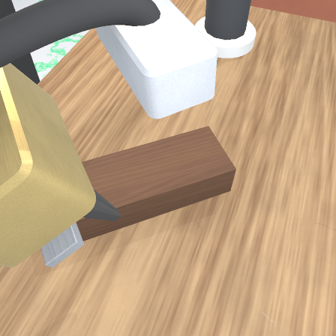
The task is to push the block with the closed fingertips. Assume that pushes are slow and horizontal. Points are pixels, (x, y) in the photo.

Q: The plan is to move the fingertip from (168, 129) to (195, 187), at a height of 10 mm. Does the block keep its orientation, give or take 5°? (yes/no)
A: no
